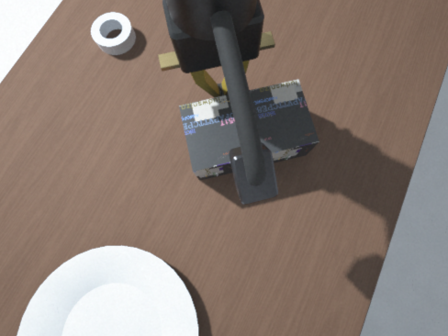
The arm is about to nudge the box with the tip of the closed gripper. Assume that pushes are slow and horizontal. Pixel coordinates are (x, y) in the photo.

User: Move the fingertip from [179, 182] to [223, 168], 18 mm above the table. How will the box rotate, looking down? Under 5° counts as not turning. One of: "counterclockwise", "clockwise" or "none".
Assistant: counterclockwise
